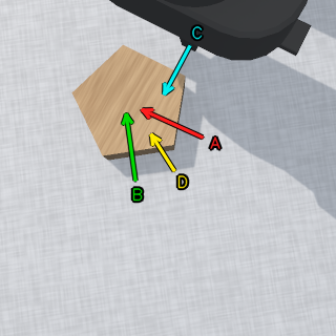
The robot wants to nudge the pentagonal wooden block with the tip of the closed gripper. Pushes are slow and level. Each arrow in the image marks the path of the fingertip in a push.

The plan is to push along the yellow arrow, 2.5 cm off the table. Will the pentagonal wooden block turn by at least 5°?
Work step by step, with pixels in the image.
The push goes from (173, 170) to (151, 135).
In the image, it goes mostly up.
The center of mass is at (133, 106).
The push's line passes through the center of mass.
Pushing up, through the center of mass, slides it with almost no turn.
Answer: No
